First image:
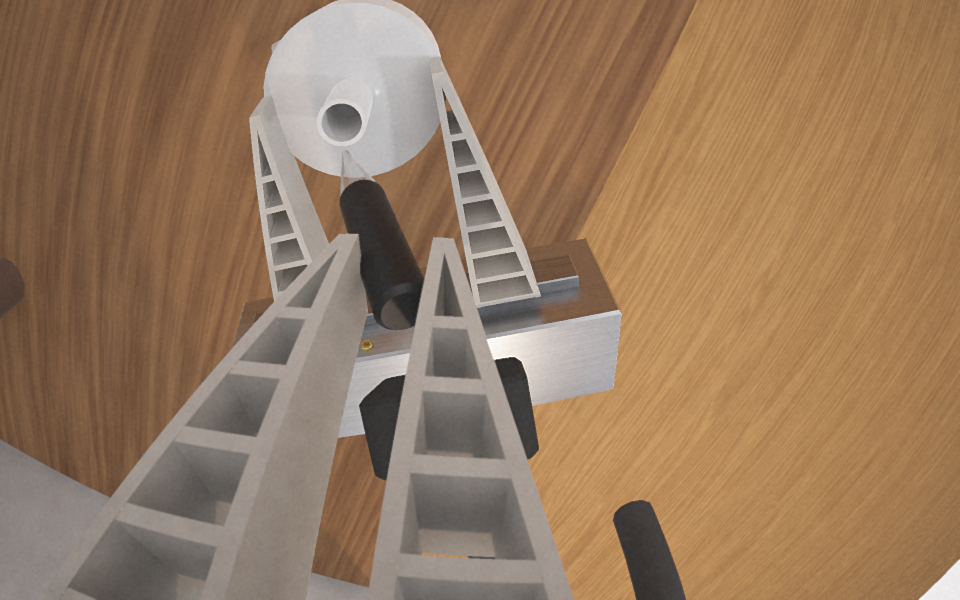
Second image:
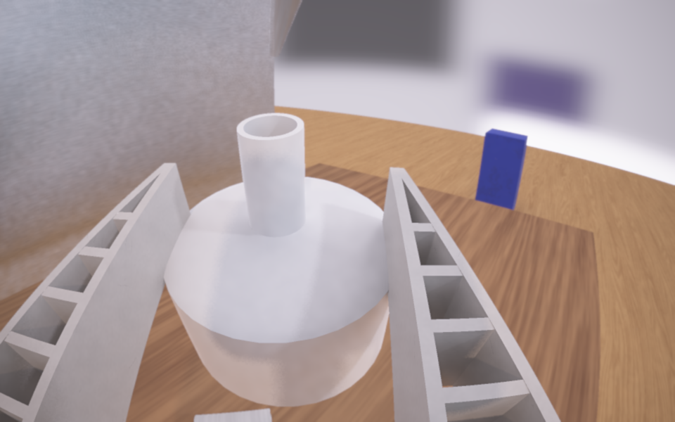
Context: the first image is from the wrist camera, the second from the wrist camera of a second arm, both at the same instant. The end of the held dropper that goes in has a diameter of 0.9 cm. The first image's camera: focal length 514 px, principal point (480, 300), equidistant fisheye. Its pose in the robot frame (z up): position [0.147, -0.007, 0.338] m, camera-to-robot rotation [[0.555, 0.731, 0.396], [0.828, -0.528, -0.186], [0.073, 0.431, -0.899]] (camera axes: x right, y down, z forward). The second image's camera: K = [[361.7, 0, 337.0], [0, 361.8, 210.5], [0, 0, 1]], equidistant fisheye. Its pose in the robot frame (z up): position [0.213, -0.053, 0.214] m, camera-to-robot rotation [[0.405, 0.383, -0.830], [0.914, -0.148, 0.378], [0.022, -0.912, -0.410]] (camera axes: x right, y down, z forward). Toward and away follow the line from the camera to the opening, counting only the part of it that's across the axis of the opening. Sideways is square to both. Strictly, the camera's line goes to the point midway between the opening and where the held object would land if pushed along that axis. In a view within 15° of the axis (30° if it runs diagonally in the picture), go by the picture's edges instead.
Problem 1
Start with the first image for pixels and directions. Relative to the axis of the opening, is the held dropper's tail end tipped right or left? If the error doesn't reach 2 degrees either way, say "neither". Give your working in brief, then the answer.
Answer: Leading end at (345, 153)
50 mm back along its center line: (392, 280)
If it were straight, that would be at (311, 268)
The difference has a component of 81.5 px right
At about 6.07 px/mm, that's 81.5 / 6.07 = 13.4 mm
Its tail end leans asin(13.4 / 50) = 16° that way, so its leading end points left
Answer: right

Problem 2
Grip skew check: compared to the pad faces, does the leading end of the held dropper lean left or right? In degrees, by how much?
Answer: left, 23 degrees

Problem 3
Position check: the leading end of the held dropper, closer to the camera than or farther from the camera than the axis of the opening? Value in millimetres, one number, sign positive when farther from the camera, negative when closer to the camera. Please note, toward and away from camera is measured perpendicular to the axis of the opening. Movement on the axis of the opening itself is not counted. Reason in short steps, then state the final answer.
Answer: The first image: leading end at (345, 153), opening at (341, 122)
The second image: leading end at (273, 54), opening at (270, 125)
Let g be the gap along the axis, d the offset away from the first image's camera, and s the offset to the right in the first image
s ≈ 3.6 mm
In the first image it looks 6.6 mm out along the axis: 0.33 g + 0.94 d - 0.04 s = 6.6
In the second image it looks 12.6 mm out along the axis: 0.92 g - 0.28 d - 0.28 s = 12.6
Solving: g = 15.3 mm, d = 1.8 mm
Answer: 1.8
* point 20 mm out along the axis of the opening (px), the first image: (330, 149)
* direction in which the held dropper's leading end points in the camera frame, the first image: [-0.36, -0.64, 0.67]
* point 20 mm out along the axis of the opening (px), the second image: (265, 26)
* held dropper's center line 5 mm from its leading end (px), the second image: (279, 28)
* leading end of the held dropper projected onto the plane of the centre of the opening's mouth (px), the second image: (277, 132)
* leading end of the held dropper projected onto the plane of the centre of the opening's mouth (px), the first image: (351, 132)

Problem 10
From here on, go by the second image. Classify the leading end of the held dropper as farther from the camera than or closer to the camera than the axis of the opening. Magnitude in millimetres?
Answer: closer, 3.7 mm

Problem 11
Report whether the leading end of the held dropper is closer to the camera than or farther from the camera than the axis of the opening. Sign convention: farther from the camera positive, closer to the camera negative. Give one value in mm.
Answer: -3.7

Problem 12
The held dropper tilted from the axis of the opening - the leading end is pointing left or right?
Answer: left

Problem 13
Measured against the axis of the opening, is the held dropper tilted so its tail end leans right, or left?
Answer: right

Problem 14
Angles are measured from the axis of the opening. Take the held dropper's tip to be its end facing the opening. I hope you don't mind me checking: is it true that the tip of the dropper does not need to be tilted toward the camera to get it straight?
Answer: No

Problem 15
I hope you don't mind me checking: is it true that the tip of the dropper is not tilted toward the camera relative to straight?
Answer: Yes
